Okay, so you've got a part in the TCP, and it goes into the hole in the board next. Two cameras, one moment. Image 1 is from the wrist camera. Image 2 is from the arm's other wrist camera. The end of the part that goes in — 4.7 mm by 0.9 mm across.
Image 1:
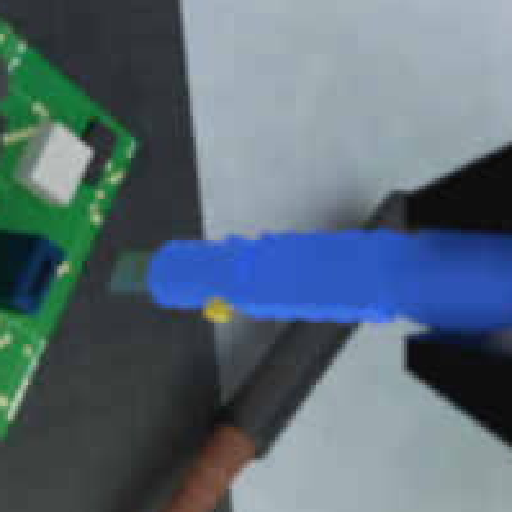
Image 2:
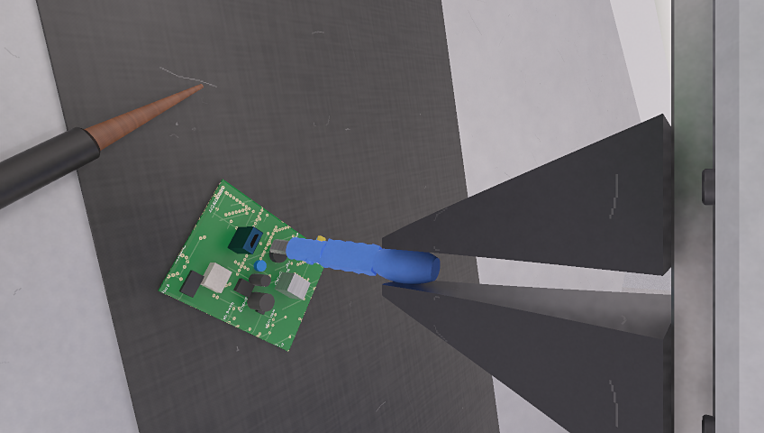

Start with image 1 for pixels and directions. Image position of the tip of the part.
[117, 273]
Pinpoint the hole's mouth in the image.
[42, 276]
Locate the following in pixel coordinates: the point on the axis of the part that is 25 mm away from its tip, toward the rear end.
[277, 275]
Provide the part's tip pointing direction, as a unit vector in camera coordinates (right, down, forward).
[-0.76, 0.07, 0.65]
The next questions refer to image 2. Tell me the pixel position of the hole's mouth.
[254, 240]
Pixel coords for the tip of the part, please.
[272, 244]
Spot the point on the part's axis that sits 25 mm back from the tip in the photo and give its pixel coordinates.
[333, 254]
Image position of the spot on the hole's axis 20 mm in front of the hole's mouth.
[290, 240]
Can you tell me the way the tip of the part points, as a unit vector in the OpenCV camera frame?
[-0.84, -0.07, 0.55]
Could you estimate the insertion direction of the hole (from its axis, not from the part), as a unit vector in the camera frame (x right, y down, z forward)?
[-0.75, 0.04, 0.66]
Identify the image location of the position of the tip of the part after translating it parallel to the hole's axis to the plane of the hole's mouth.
[253, 244]
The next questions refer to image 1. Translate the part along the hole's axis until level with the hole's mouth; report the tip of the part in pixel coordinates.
[45, 263]
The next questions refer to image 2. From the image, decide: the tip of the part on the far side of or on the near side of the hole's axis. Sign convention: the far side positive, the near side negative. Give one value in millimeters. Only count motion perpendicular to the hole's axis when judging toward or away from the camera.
-0.3
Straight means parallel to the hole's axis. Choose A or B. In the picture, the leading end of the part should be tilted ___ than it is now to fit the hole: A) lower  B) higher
A
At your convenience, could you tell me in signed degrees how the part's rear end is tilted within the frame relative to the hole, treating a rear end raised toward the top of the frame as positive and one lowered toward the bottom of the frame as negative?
-5°
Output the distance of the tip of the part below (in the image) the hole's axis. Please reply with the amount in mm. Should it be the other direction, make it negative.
1.4
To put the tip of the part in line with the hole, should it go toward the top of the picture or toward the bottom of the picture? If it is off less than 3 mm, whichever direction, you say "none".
none
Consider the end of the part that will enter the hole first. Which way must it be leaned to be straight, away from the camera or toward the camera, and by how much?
Away from the camera, 9°
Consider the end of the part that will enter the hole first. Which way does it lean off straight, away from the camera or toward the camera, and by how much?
Toward the camera, 9°
